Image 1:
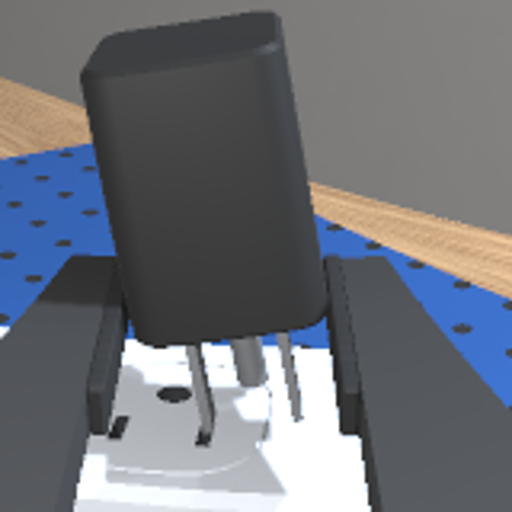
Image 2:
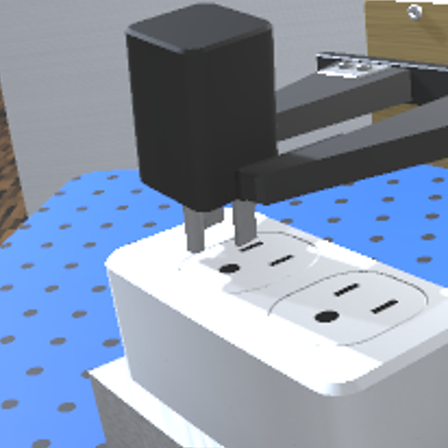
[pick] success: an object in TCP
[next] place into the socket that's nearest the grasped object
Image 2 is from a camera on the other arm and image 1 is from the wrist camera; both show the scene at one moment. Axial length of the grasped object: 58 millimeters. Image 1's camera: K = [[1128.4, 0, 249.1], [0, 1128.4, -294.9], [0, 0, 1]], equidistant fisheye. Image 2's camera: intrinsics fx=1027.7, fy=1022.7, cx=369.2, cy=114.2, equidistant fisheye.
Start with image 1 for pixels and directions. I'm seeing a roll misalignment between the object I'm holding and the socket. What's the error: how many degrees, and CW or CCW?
6° CCW

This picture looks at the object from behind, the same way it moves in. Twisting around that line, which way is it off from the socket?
Counterclockwise.

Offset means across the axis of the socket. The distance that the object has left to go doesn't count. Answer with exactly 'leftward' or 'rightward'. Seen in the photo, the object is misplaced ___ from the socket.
rightward

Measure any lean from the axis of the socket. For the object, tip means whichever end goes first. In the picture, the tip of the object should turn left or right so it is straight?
left

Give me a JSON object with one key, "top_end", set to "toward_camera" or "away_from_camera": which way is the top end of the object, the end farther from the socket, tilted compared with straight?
{"top_end": "away_from_camera"}

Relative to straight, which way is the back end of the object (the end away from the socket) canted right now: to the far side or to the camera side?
Far side
